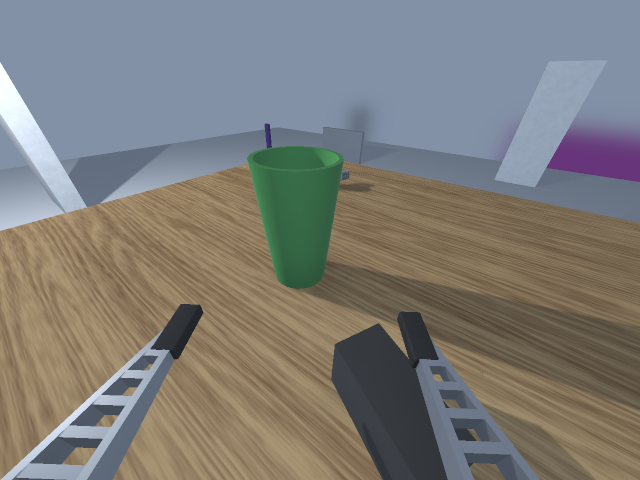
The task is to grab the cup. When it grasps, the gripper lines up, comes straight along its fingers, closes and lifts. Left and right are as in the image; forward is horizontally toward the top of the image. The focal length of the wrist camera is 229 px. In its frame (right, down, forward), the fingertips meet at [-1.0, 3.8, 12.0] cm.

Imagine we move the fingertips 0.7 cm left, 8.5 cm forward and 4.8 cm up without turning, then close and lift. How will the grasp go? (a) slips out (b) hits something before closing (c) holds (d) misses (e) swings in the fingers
c

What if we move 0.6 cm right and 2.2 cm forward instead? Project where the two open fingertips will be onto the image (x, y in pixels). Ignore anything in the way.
[228, 279] and [397, 285]

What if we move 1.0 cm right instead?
[221, 308] and [417, 315]

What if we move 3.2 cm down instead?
[216, 344] and [386, 350]

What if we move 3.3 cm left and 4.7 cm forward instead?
[182, 252] and [330, 257]
